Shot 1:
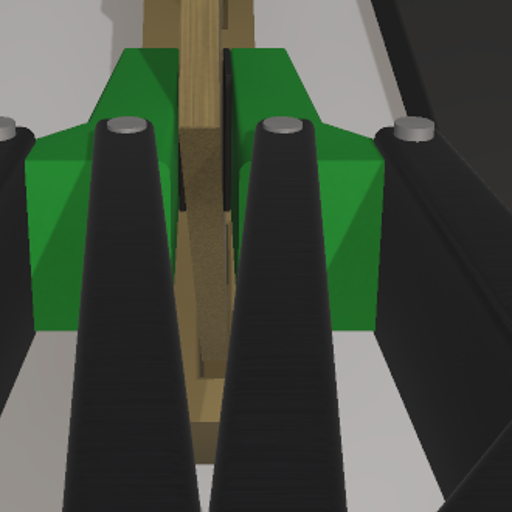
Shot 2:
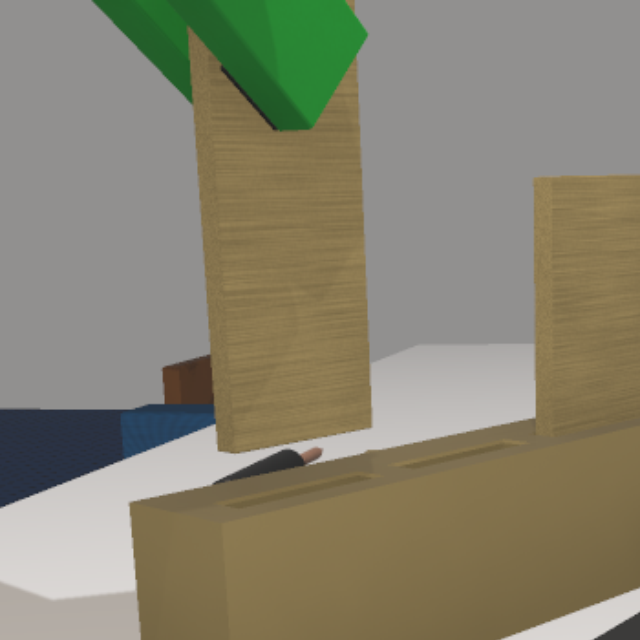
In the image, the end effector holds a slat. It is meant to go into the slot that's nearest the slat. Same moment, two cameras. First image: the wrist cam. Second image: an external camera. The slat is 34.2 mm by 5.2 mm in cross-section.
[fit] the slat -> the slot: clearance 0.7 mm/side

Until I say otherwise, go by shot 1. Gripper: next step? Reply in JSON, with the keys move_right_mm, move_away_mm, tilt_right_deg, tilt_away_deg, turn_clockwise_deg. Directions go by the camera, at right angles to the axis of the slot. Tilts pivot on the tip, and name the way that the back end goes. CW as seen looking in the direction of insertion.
{"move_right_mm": -0.2, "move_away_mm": 0.5, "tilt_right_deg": 0, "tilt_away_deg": 0, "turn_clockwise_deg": 0}
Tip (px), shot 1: x=214, y=282
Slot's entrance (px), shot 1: x=214, y=296
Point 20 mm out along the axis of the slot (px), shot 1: x=212, y=261
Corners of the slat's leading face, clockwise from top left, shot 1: x=202, y=209, x=225, y=209, x=227, y=360, x=202, y=361
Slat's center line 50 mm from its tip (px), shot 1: x=208, y=172
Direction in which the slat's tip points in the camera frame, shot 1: [0.03, 0.50, 0.87]
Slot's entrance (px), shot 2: x=302, y=488
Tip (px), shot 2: x=298, y=439
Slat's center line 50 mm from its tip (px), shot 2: x=282, y=166
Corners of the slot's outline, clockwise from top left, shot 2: x=217, y=503, x=357, y=472, x=380, y=475, x=239, y=507
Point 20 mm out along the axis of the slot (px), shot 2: x=296, y=385
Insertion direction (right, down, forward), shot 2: [0.04, 0.97, 0.25]
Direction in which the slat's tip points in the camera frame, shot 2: [0.04, 0.97, 0.25]
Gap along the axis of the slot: 10 mm
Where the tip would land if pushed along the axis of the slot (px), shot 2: x=300, y=489
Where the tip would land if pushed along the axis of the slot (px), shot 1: x=215, y=298
